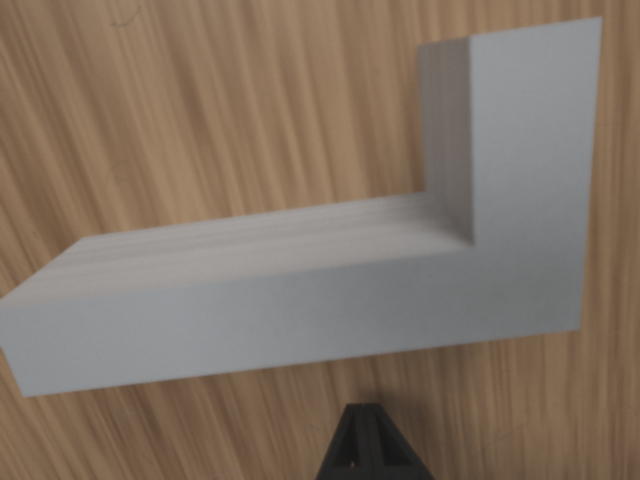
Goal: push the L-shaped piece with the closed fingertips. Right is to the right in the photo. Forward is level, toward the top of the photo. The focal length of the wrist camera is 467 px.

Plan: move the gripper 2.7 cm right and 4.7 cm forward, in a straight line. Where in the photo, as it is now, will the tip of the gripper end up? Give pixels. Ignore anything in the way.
(503, 246)

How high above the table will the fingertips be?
1.3 cm

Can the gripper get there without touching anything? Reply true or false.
false

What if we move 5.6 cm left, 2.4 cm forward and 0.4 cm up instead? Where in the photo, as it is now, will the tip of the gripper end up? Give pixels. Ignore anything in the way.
(105, 353)
